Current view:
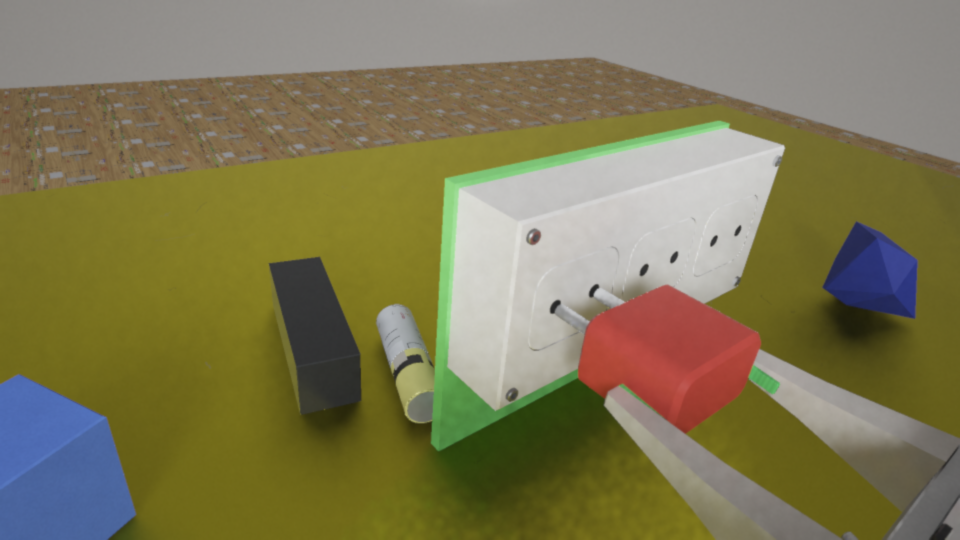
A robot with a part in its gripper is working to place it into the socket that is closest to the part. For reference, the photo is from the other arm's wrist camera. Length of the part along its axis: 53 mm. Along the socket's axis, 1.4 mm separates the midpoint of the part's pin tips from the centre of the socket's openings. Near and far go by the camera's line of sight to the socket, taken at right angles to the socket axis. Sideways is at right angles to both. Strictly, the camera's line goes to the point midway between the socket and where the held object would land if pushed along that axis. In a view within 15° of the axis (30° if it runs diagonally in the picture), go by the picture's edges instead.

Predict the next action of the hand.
It's lined up and straight, so guide it straight in.

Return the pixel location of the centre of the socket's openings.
(575, 298)

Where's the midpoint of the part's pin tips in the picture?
(578, 300)

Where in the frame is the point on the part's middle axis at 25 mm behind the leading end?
(637, 338)

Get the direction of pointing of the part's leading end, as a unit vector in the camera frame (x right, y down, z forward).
[-0.62, -0.42, 0.66]

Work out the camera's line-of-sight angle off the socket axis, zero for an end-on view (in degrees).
58

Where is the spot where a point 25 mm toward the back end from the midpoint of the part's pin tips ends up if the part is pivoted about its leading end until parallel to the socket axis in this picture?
(637, 338)
